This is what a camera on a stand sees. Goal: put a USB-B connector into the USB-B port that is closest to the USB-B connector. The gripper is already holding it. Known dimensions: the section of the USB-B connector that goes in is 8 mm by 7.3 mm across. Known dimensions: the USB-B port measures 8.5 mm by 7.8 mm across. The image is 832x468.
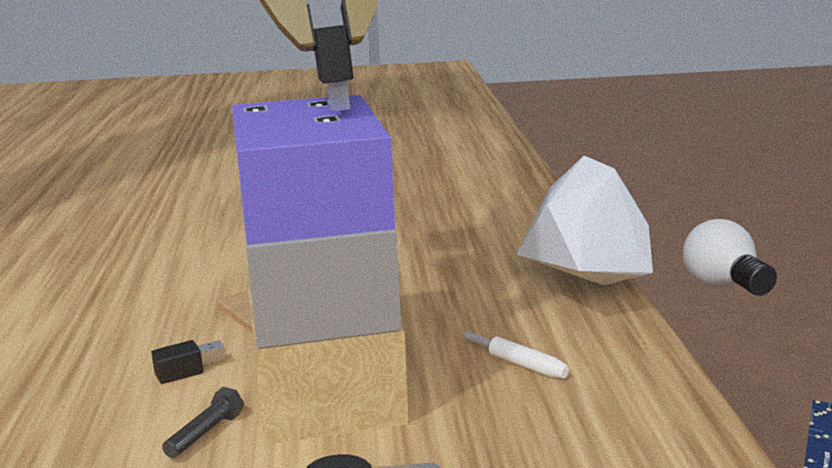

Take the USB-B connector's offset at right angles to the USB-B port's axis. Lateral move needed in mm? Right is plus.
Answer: -6 mm
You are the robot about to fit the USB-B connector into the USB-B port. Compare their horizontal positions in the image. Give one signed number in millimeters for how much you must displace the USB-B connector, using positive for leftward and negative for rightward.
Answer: +6 mm
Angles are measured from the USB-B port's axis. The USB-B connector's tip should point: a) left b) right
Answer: a
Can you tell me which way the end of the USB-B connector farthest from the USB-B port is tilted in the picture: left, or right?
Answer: Left
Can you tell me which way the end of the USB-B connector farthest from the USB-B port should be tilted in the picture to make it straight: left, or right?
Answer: Right
